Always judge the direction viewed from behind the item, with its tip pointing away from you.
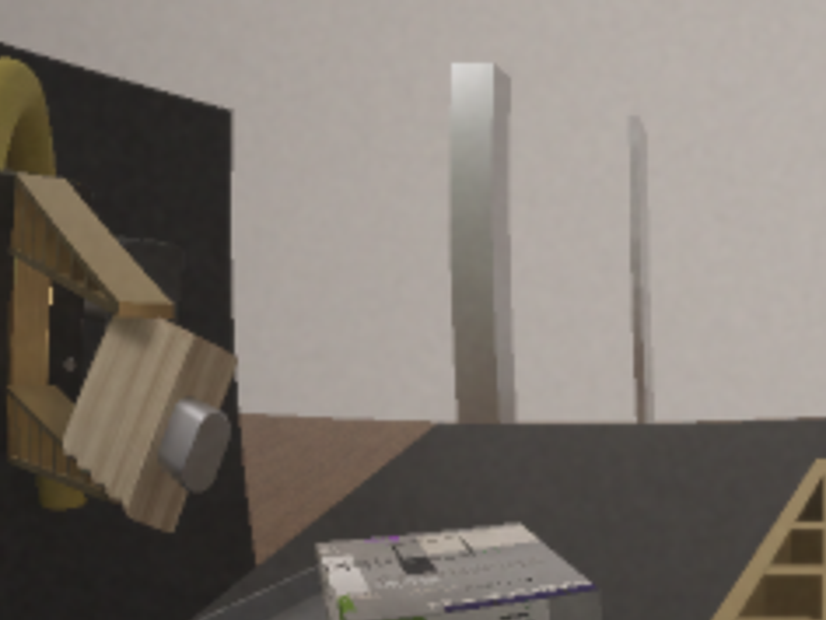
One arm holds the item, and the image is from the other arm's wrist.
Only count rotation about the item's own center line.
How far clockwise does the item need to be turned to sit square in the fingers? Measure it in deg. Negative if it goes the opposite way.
24
